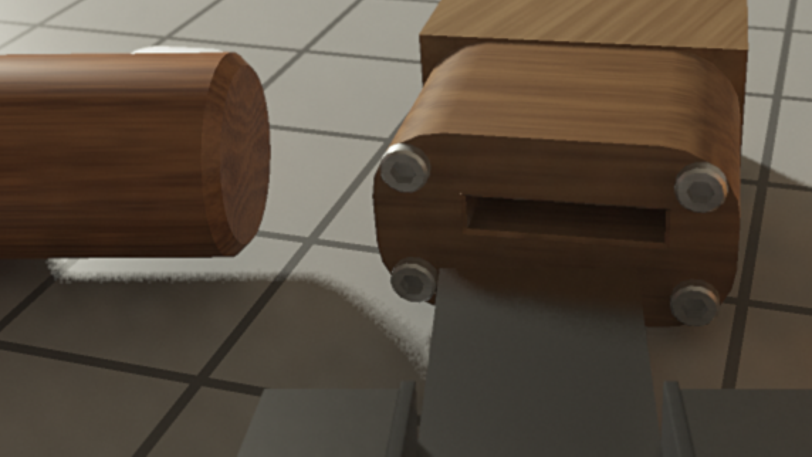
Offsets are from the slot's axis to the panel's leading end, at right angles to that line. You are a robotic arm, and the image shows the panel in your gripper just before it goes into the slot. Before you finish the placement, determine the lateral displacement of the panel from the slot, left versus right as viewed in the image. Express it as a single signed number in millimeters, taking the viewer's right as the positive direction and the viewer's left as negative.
-1.4 mm
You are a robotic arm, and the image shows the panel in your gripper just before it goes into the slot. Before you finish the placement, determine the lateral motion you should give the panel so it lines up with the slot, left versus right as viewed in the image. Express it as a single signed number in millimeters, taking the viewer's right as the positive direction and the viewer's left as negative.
+1.4 mm
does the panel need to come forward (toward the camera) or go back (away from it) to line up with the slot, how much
forward, 2.8 mm
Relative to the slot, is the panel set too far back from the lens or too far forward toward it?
Too far back from the lens, 2.8 mm.
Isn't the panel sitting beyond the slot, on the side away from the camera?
Yes
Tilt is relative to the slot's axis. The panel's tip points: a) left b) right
a
